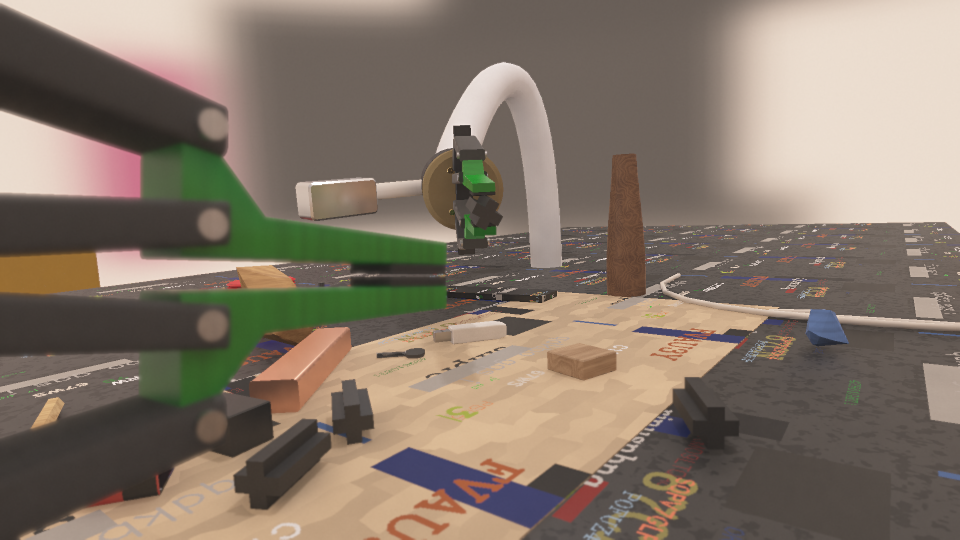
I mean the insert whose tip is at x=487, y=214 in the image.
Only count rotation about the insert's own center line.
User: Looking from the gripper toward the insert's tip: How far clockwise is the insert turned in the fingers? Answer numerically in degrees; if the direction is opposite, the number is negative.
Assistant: -30
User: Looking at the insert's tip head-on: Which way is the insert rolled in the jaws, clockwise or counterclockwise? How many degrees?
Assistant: Clockwise, 30°
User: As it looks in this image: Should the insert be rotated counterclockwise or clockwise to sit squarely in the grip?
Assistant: Counterclockwise
